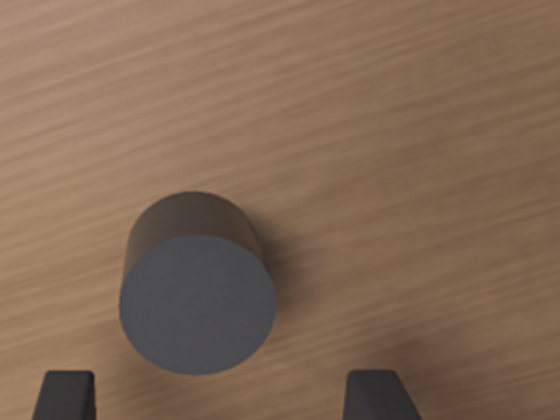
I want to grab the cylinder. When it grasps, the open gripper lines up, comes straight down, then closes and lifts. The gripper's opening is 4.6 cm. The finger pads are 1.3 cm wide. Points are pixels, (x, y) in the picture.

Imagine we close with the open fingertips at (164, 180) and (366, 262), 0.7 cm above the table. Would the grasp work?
No.
